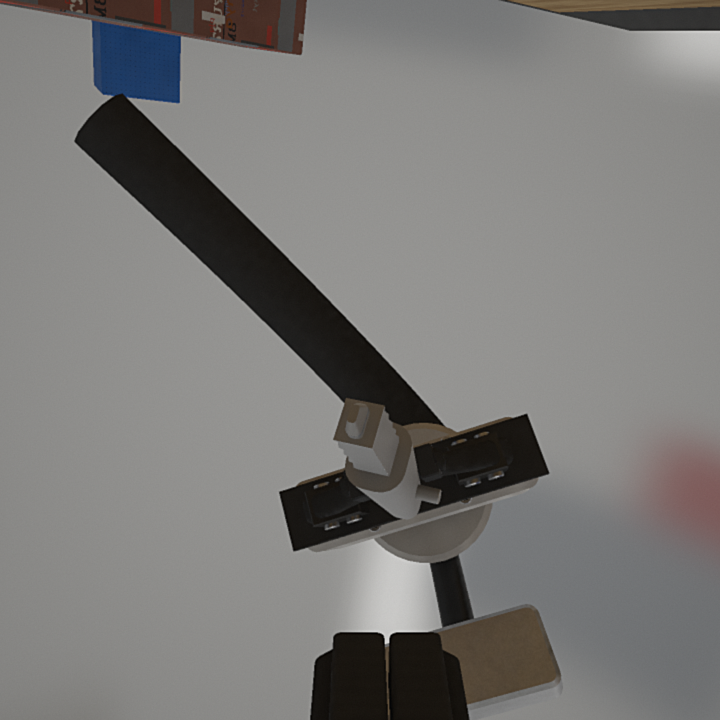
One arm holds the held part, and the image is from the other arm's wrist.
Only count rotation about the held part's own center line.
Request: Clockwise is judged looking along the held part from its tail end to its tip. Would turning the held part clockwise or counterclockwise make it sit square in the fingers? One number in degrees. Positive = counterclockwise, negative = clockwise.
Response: -30
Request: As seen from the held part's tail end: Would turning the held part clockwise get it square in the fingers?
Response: Yes
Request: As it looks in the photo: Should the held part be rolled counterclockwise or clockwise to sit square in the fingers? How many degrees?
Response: 30° counterclockwise
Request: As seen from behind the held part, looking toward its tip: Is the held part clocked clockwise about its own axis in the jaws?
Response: No
